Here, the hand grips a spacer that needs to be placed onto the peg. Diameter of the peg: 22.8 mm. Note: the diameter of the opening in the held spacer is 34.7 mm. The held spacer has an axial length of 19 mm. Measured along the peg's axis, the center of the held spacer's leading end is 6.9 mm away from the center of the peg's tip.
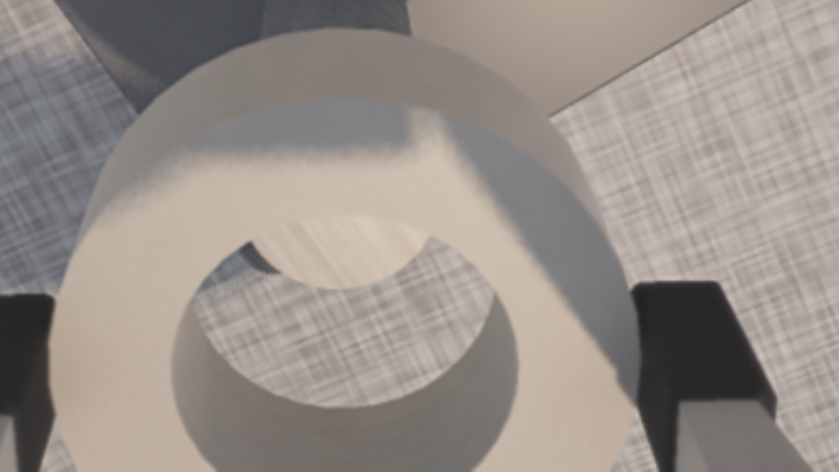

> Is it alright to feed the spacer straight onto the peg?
No. Move the spacer 5.3 mm to the near side. Then push it straight on.
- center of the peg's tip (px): (339, 201)
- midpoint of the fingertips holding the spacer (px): (344, 338)
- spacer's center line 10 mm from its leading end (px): (343, 322)
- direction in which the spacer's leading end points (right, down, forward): [-0.01, -0.27, 0.96]
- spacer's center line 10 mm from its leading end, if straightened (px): (343, 322)
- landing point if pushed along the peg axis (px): (342, 242)
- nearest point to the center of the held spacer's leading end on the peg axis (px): (339, 230)
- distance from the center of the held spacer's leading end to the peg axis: 5.4 mm
